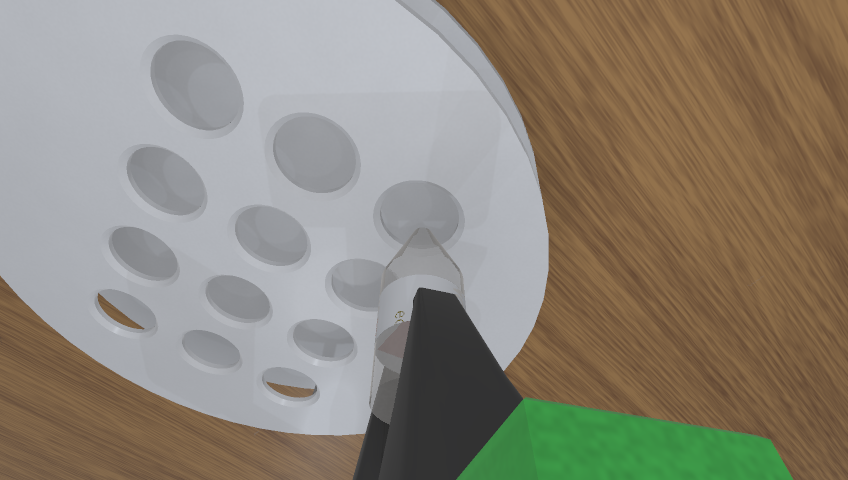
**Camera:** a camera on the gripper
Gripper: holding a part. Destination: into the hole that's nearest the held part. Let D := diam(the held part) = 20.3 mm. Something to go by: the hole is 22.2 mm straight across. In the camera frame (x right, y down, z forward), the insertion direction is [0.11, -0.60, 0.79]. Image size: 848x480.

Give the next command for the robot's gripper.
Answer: Swing the part's rear end 6° to the left and 3° toward the viewer, pivoting on its tip. Move the part 1.8 mm to the left and 2.3 mm toward the viewer. Then push it straight in.
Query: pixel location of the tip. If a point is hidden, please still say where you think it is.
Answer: (422, 234)
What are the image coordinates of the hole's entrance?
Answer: (418, 220)
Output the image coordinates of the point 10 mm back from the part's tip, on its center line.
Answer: (422, 259)
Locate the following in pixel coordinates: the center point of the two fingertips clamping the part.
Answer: (416, 332)
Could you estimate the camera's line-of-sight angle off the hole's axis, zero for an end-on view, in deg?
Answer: 35
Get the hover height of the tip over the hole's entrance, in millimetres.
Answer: 2.9
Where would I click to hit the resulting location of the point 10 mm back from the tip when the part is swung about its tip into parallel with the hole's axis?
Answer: (418, 257)
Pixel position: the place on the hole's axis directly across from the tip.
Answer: (417, 226)
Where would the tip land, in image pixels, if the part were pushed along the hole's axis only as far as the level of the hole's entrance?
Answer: (423, 228)
